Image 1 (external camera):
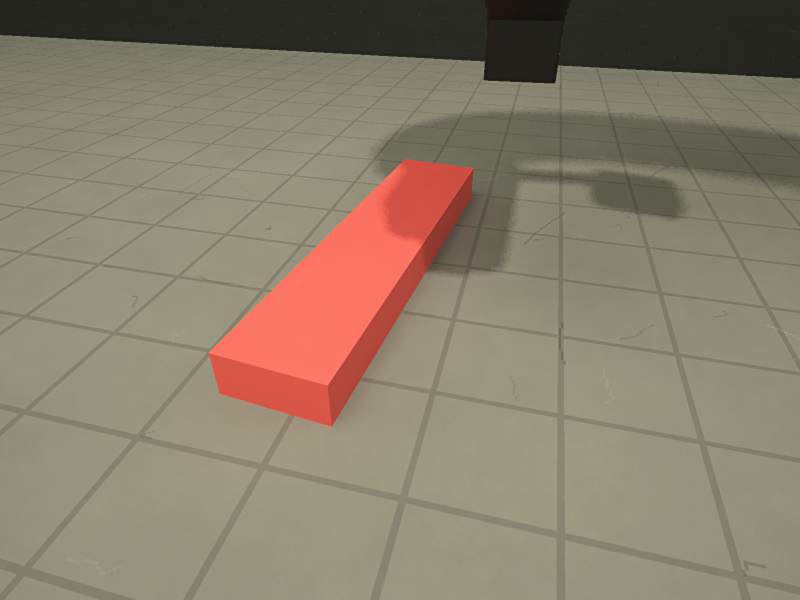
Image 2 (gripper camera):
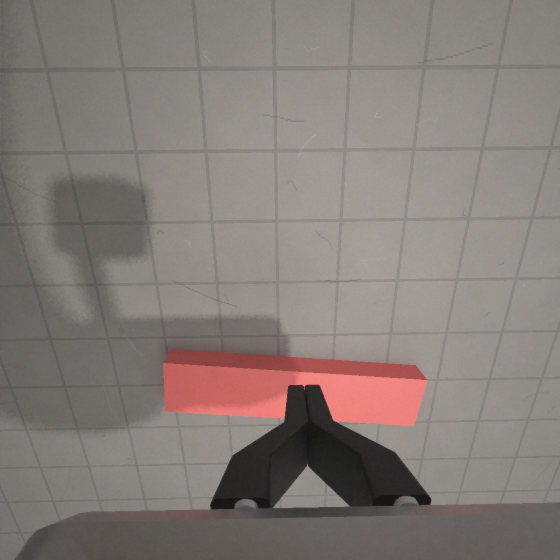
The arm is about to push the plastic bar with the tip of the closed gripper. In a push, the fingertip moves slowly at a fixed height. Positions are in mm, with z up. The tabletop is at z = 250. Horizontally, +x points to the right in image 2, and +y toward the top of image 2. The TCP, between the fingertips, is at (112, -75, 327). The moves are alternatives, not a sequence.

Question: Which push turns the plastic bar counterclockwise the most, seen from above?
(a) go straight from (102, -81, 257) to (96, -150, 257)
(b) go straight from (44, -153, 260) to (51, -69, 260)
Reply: (a)

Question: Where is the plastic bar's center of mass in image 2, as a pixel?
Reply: (294, 387)

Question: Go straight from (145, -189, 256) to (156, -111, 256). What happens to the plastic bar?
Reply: It slides, and turns counterclockwise by about 25° (seen from above).

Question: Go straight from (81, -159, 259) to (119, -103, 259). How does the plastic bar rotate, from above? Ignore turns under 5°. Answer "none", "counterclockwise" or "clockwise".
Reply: clockwise

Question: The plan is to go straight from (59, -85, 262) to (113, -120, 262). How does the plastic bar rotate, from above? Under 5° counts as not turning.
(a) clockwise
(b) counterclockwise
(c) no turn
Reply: b

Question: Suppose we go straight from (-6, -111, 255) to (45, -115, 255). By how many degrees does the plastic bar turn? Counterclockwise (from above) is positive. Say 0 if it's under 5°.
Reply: 0

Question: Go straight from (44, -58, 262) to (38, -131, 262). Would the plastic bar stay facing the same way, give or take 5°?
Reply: No

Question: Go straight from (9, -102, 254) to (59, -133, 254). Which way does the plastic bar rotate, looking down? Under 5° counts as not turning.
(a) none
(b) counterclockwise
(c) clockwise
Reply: b
